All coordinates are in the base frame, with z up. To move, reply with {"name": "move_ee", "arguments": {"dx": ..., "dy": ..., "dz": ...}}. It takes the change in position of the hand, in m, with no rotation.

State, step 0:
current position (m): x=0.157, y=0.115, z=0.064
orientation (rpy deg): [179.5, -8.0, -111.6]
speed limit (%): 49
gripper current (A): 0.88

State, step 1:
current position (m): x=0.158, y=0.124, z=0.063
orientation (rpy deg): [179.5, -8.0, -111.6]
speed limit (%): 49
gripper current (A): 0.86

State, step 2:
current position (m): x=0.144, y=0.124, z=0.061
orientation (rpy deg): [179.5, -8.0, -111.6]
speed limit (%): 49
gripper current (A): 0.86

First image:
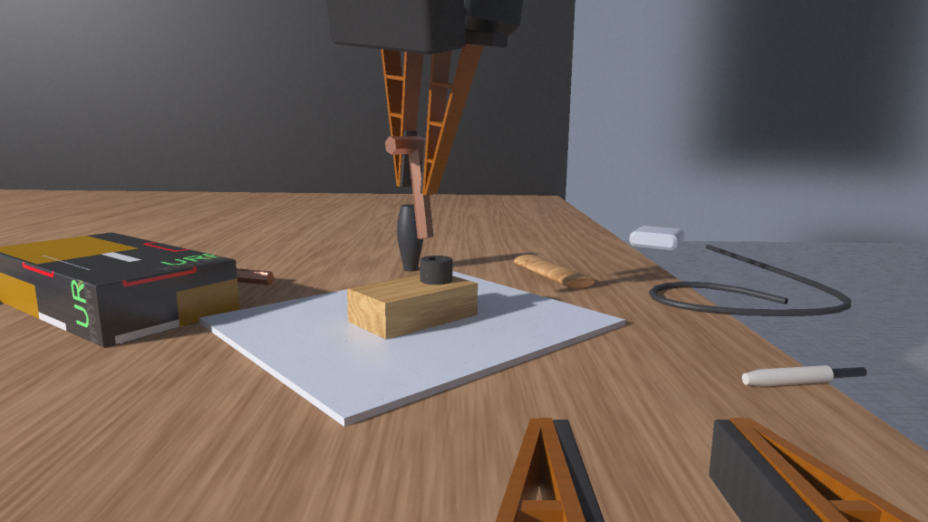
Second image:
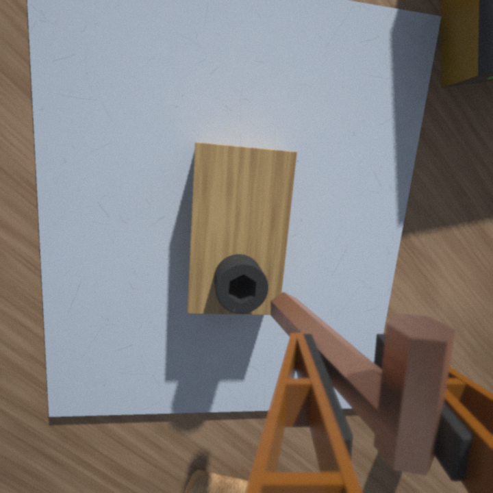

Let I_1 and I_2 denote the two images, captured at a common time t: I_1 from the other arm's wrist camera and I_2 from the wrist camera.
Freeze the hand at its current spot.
{"name": "move_ee", "arguments": {"dx": 0.000, "dy": 0.000, "dz": 0.000}}
